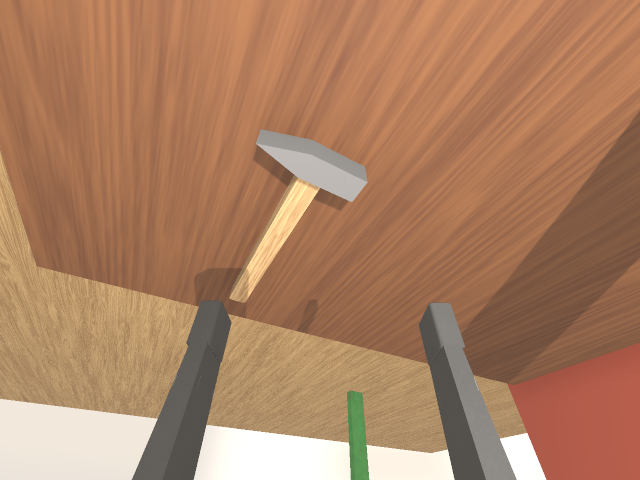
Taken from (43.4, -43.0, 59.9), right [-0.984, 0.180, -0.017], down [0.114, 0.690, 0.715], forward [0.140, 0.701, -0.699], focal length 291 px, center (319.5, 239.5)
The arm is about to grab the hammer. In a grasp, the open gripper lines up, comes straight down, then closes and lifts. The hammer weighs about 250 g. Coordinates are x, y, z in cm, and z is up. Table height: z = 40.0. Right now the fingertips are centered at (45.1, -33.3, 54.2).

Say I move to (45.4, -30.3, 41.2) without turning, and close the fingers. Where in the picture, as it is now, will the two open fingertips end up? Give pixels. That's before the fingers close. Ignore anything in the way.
(279, 182) and (375, 182)

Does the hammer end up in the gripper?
Yes
